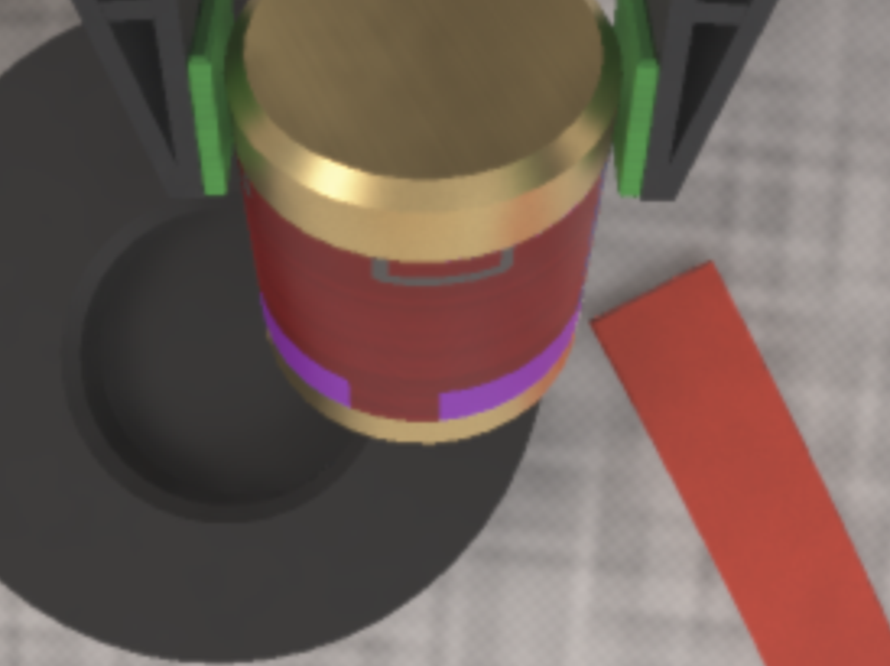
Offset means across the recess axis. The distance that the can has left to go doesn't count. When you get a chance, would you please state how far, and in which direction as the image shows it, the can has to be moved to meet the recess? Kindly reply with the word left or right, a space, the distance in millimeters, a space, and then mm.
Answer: left 27.3 mm
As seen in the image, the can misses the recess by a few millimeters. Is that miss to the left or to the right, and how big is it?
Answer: To the right, 27.3 mm
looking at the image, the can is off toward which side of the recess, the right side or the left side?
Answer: the right side
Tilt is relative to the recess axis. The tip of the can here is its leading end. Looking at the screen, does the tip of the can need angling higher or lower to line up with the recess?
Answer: Higher
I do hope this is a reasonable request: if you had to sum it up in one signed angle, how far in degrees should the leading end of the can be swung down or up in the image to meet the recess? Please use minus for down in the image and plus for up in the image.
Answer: +35°
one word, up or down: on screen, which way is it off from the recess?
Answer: up
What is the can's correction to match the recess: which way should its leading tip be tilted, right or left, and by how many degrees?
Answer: Right, 5 degrees
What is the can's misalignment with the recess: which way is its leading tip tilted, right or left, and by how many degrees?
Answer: Left, 5 degrees
